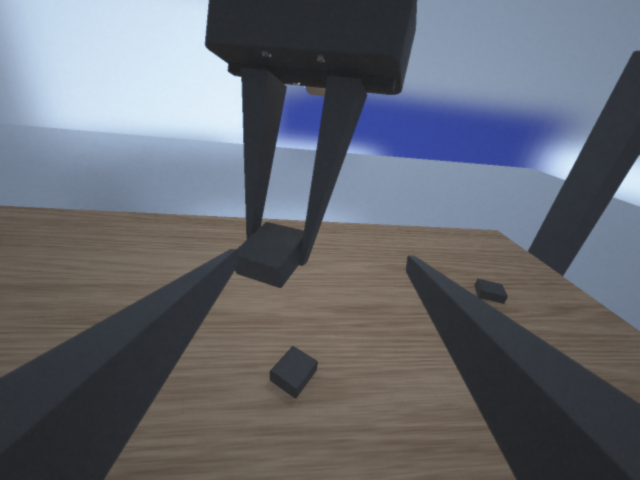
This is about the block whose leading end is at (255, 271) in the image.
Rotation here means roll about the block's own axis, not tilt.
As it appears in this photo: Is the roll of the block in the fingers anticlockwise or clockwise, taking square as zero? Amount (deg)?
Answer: 5 deg anticlockwise
